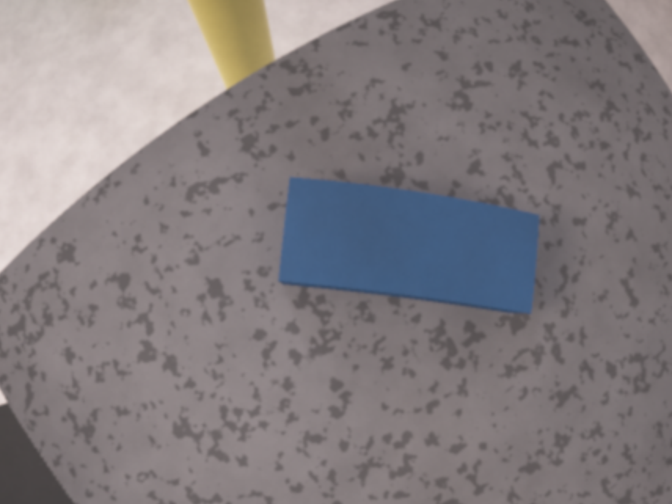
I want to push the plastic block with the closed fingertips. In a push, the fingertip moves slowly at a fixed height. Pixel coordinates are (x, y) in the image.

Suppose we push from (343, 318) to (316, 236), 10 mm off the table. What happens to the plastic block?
It slides, and turns clockwise by about 25° (seen from above).

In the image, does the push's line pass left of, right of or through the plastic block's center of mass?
Left of it

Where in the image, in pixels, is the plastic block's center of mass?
(410, 246)
